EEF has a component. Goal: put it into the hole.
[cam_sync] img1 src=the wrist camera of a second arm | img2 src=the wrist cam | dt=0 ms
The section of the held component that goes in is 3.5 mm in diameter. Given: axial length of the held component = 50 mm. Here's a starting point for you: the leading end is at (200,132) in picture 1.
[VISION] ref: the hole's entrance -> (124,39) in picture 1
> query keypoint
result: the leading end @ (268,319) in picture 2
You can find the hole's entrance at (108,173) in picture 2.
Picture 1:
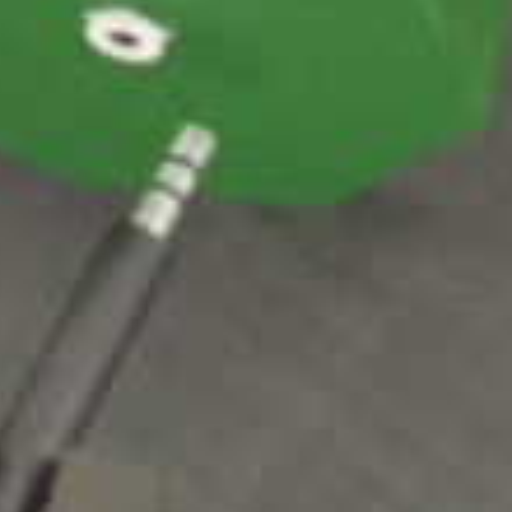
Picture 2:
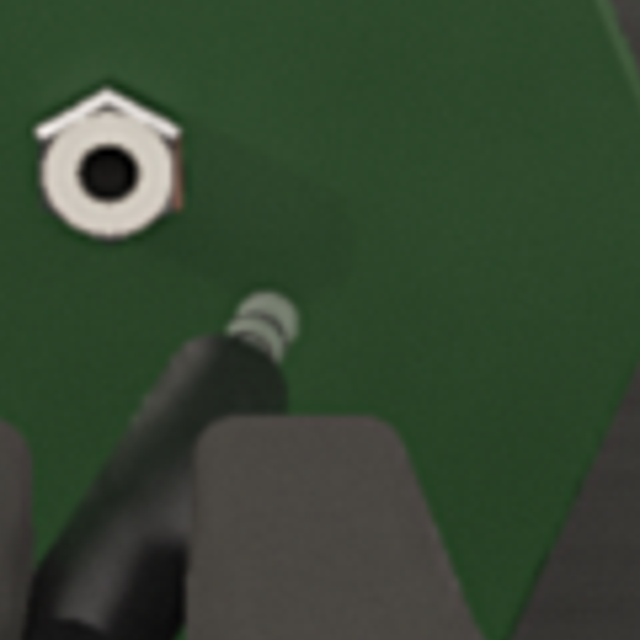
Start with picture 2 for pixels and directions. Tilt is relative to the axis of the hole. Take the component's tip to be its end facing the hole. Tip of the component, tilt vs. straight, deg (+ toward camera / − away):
-4°

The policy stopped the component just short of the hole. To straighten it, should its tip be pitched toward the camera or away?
Its tip should be pitched toward the camera.

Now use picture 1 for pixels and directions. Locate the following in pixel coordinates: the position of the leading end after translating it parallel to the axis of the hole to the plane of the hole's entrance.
(209,98)

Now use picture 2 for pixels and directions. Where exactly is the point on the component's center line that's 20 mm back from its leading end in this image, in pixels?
(203,434)

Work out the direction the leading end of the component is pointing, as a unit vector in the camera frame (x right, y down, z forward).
[0.18, -0.15, 0.97]

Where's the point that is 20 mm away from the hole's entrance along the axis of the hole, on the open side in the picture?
(91,298)

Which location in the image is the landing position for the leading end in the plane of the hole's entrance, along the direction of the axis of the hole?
(268,295)

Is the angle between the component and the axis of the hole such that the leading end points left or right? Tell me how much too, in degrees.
right, 10°

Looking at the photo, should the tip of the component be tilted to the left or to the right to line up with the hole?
To the left.

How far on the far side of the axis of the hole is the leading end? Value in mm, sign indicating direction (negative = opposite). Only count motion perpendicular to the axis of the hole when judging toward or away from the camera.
7.0

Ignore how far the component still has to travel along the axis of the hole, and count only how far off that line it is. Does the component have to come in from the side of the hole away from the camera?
Yes

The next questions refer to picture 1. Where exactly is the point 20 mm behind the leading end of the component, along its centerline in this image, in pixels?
(115,293)

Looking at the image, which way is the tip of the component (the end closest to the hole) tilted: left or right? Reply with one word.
right

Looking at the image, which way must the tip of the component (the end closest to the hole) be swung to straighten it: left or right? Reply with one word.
left

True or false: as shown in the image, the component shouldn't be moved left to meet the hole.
False
